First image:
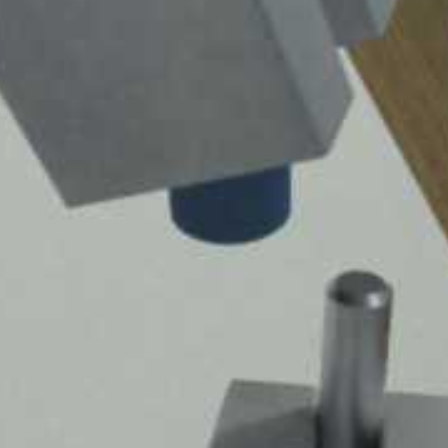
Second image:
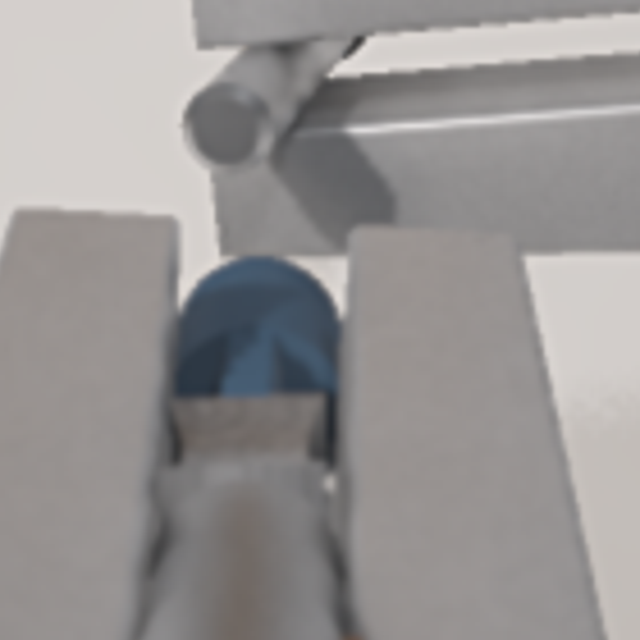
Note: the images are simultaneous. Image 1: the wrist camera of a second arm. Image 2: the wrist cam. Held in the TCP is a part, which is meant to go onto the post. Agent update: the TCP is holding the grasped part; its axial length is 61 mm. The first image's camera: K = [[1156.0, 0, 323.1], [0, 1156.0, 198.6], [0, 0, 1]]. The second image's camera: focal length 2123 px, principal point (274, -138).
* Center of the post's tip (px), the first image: (360, 282)
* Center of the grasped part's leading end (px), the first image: (231, 211)
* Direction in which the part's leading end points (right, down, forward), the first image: [-0.01, 0.83, 0.56]
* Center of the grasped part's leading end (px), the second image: (259, 336)
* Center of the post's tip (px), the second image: (225, 131)
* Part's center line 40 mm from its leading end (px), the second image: (244, 613)
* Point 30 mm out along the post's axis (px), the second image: (122, 246)
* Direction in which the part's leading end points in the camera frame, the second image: [0.01, -0.09, 1.00]
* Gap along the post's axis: 7.6 mm
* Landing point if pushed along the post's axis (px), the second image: (278, 302)
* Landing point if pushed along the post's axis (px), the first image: (229, 285)
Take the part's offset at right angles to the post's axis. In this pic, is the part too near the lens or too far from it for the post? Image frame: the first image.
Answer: Too near
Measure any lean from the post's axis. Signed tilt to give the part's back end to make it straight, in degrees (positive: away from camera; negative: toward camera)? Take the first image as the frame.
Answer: +9°
